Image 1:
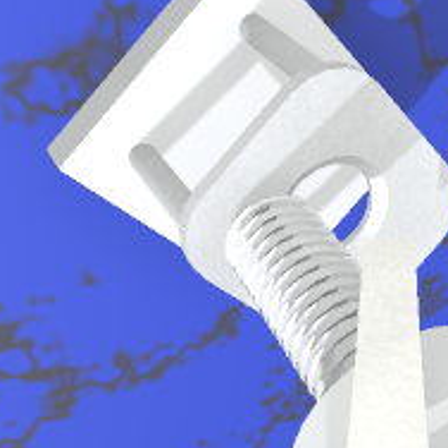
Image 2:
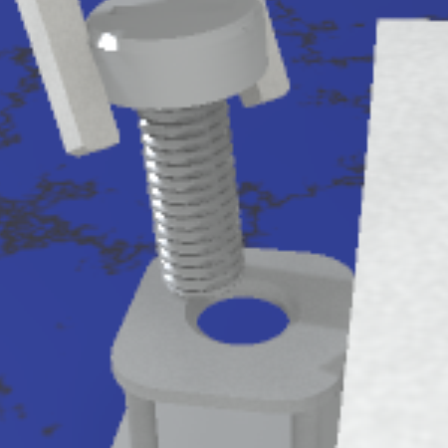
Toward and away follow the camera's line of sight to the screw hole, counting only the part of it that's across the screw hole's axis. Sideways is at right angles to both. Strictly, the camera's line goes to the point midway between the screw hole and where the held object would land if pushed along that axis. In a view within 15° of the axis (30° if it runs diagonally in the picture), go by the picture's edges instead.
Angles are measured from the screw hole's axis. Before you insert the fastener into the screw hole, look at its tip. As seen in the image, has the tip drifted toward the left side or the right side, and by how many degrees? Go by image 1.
The right side, 5 degrees
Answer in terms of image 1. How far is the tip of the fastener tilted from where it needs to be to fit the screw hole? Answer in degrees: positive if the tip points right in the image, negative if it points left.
+5°
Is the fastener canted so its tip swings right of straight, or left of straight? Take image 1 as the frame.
Right
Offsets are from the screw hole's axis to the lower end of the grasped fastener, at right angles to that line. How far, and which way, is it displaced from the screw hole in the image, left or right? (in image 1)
9 mm left
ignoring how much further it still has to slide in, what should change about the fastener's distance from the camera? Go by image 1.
make it farther
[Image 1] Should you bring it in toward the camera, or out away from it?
Out away from it
